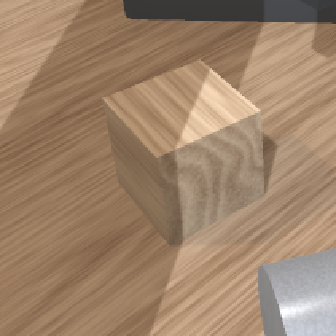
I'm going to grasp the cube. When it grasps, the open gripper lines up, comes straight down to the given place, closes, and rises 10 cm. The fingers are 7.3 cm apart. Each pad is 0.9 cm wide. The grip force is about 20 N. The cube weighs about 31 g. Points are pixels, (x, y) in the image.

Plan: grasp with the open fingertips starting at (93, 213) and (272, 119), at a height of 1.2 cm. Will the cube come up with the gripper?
Yes.
